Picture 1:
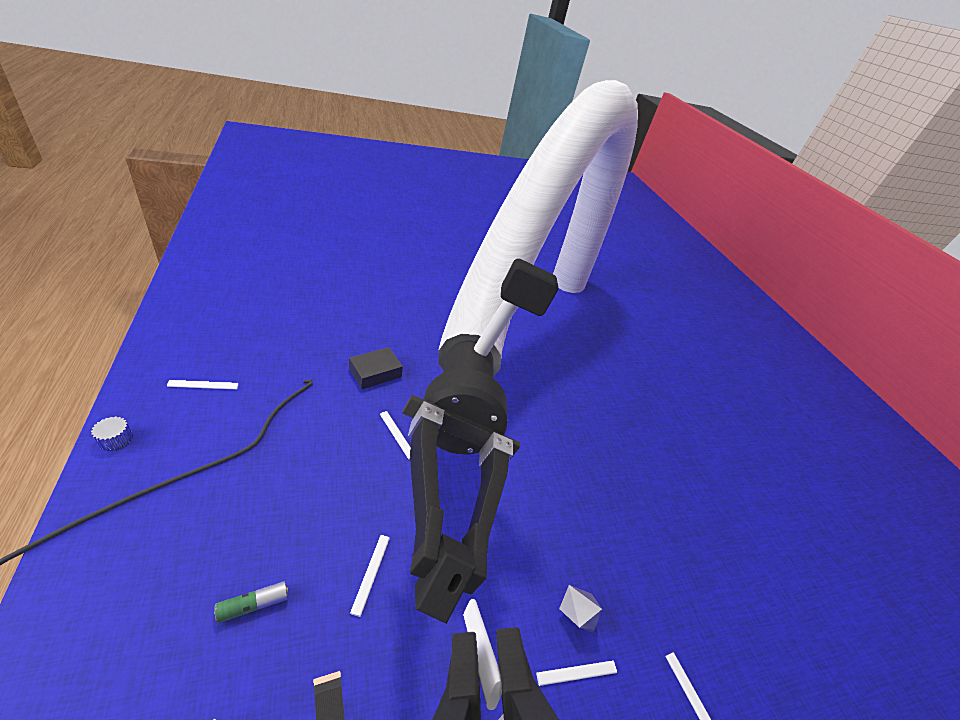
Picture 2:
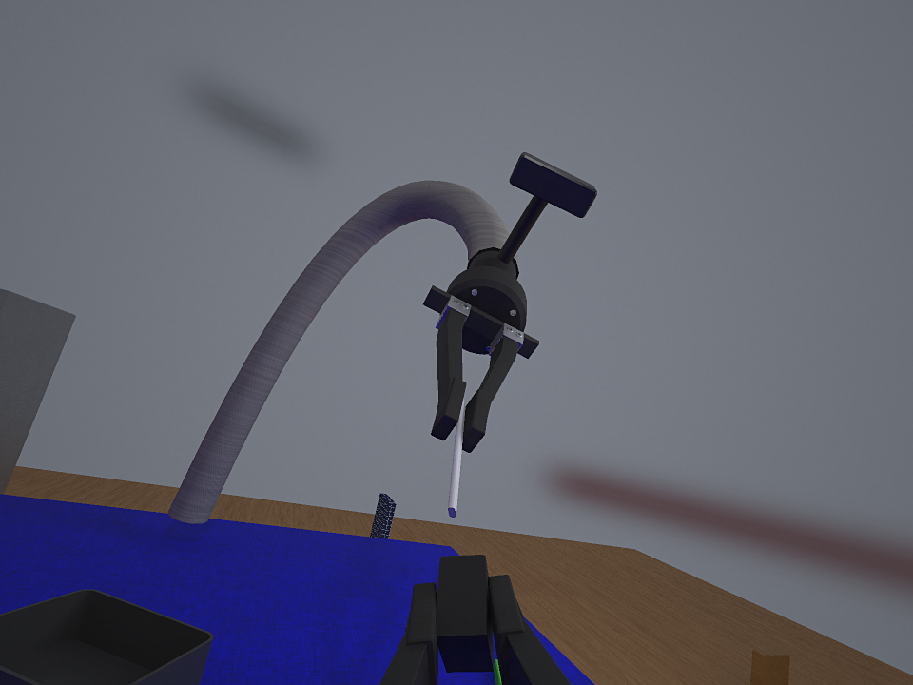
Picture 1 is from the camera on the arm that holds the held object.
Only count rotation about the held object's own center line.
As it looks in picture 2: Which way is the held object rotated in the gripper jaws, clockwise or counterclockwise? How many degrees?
32° counterclockwise
